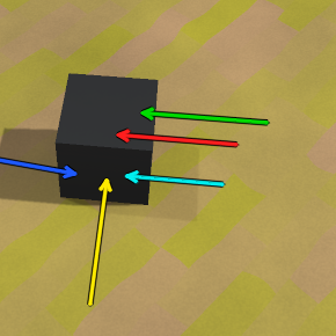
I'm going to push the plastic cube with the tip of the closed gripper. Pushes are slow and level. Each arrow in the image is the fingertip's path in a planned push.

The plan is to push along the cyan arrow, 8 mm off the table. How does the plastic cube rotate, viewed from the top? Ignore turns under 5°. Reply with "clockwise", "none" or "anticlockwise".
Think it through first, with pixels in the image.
The push goes from (222, 184) to (127, 176).
In the image, it goes mostly left.
The center of mass is at (108, 139). Projected to the push's height, it's at (108, 150).
The push's line passes below the center of mass.
Pushing left, below the center of mass, turns it clockwise.
Answer: clockwise
